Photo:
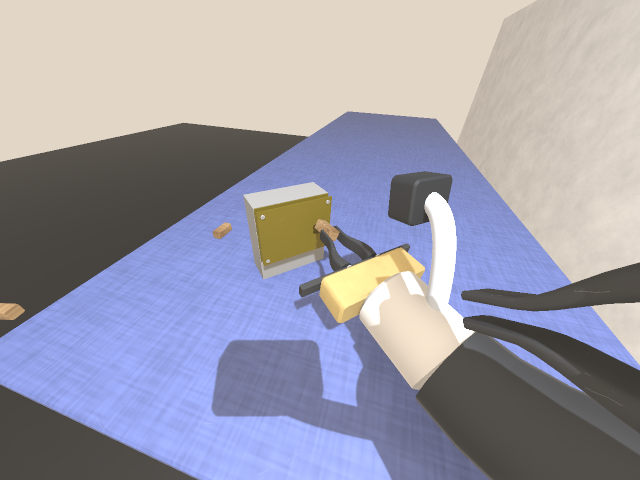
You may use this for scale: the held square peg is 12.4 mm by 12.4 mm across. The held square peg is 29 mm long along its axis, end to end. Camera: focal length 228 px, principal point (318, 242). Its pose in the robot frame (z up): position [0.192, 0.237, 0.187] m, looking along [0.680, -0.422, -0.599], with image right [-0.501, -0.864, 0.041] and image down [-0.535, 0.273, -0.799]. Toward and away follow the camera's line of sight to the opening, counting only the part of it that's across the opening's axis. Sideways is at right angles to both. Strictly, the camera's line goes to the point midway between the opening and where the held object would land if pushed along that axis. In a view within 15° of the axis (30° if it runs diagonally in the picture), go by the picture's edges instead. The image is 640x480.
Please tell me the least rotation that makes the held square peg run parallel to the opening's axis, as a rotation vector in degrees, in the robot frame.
[0, -3, -1]
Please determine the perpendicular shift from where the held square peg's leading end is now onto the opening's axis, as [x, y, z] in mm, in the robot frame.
[0.0, 1.5, -5.9]
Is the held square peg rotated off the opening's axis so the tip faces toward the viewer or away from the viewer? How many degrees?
2° away
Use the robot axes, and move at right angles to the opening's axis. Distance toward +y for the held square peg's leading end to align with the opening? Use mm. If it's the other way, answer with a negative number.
1.5
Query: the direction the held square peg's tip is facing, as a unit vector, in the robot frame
[1.00, 0.01, -0.05]
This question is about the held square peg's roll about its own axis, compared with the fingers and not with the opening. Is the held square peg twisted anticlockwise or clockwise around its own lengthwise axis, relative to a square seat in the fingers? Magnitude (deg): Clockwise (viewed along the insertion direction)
Can't tell exactly from this view: probably between 39° clockwise and 7° clockwise. A closer look or another angle would help.
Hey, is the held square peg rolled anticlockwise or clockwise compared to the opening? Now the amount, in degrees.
Unclear from this view: somewhere between 41° clockwise and 9° clockwise. I'd look again from closer, or from another side.
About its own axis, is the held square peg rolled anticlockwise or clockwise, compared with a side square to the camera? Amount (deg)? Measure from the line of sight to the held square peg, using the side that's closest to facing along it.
Can't tell exactly from this view: probably between 14° anticlockwise and 46° anticlockwise. I'd look again from closer, or from another side.
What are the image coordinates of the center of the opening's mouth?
(318, 228)
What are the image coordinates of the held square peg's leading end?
(320, 224)
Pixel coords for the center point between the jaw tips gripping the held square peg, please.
(327, 231)
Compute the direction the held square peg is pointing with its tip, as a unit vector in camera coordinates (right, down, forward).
[-0.51, -0.49, 0.70]
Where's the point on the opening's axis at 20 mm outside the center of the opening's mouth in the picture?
(327, 237)
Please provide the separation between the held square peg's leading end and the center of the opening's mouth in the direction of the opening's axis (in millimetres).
1.0
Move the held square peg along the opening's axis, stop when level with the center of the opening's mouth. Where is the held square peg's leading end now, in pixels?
(319, 223)
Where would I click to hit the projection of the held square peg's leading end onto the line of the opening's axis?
(318, 228)
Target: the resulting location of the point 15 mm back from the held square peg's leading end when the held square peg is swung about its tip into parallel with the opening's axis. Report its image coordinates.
(326, 230)
